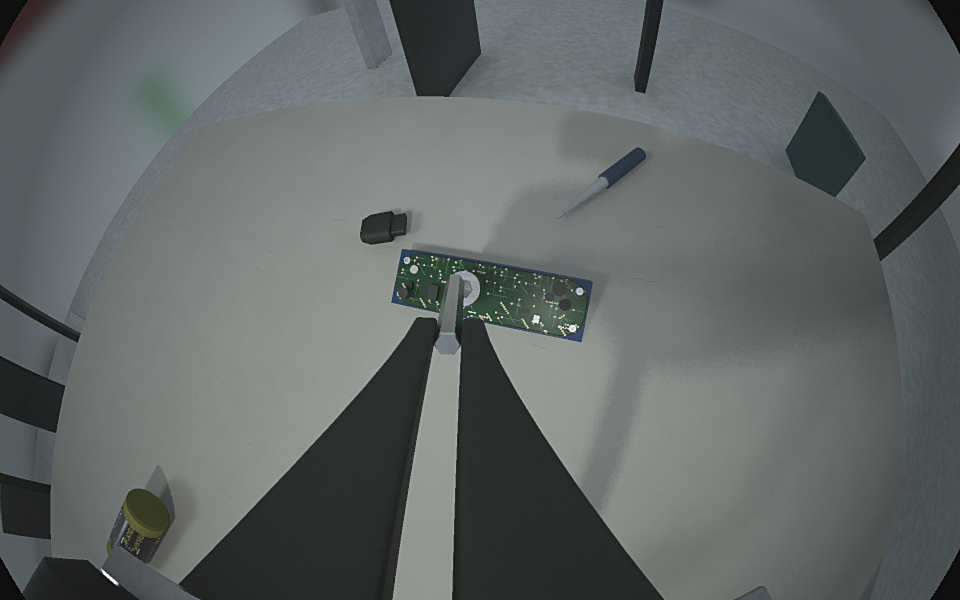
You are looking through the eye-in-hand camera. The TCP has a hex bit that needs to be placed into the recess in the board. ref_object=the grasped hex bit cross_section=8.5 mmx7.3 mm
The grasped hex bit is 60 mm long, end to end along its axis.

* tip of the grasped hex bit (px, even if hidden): (455, 282)
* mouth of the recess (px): (462, 288)
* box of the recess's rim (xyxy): [454, 280, 470, 296]
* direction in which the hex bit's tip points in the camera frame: [-0.02, -0.36, 0.93]
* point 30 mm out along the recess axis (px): (445, 283)
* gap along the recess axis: 24.8 mm
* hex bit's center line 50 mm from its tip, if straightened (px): (412, 267)
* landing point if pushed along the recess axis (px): (468, 286)
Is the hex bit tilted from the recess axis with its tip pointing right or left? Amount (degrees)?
left, 12°
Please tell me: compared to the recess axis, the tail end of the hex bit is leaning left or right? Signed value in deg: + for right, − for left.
12
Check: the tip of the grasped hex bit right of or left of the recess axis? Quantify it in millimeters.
right, 2.9 mm
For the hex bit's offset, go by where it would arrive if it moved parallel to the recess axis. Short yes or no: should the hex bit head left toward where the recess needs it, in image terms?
Yes
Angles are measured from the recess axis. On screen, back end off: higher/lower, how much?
Lower, 23°
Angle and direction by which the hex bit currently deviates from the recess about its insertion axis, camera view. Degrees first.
7° counterclockwise
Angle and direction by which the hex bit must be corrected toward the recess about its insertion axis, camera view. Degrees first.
7° clockwise
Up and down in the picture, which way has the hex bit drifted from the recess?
Up
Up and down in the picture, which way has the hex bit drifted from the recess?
Up
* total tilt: 27°
